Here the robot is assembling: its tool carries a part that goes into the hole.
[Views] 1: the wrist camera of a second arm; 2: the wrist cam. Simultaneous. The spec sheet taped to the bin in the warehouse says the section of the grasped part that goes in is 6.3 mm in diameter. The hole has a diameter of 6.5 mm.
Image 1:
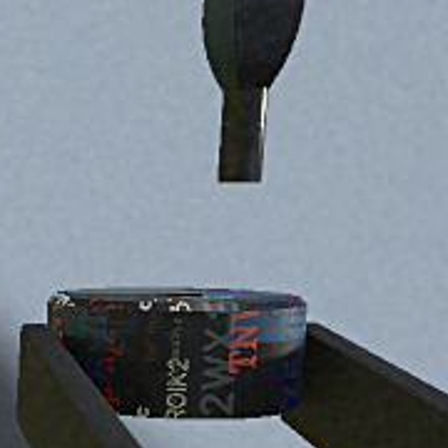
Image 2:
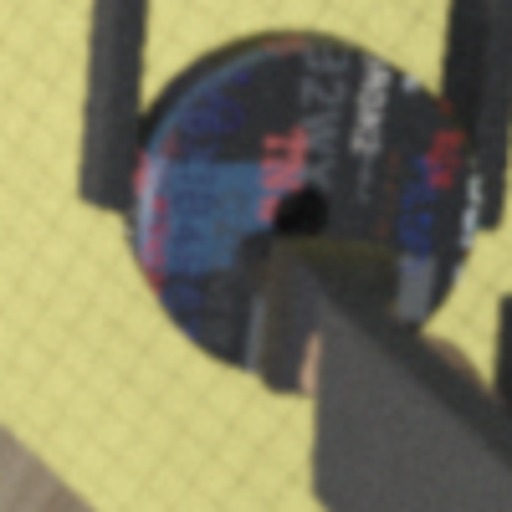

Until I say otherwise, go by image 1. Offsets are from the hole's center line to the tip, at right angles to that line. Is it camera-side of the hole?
No.
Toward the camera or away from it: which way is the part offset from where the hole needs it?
Away
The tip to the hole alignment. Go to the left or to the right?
left
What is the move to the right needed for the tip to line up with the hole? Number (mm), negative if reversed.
-7.4
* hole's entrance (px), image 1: [181, 294]
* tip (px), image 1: [239, 182]
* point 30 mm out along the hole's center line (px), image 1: [191, 91]
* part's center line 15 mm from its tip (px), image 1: [246, 78]
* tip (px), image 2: [262, 257]
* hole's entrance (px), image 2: [302, 216]
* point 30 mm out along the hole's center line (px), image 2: [376, 291]
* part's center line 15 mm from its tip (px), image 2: [298, 291]
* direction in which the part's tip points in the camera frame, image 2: [-0.01, -0.29, 0.96]
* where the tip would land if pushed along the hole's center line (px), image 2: [229, 217]
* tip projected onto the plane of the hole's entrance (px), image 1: [232, 294]
